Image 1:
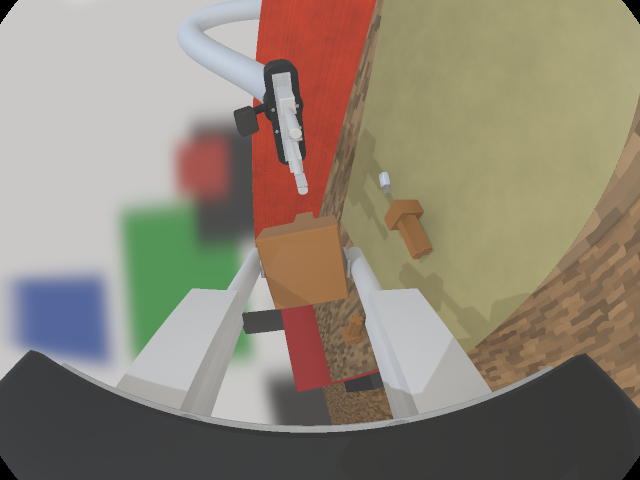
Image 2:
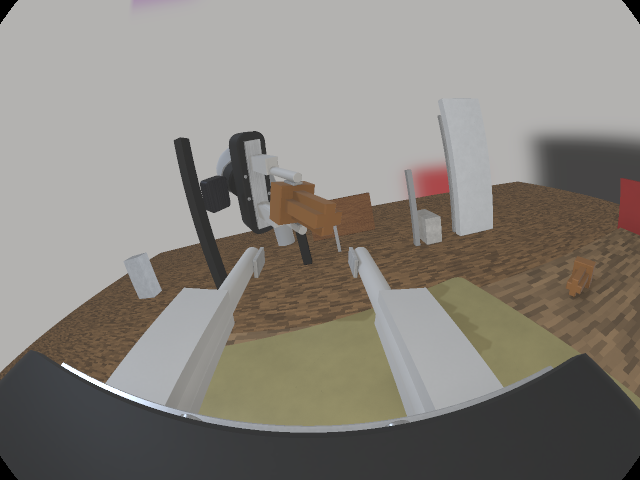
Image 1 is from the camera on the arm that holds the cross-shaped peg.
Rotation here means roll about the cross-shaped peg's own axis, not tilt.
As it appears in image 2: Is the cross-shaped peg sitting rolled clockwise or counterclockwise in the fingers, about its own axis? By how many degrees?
clockwise, 11°
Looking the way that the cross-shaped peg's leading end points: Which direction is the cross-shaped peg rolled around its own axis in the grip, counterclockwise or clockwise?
counterclockwise
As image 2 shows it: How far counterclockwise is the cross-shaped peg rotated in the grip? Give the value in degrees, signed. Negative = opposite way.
-11
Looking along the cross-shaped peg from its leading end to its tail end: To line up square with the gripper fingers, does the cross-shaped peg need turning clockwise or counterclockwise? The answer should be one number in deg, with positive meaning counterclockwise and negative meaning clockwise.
11
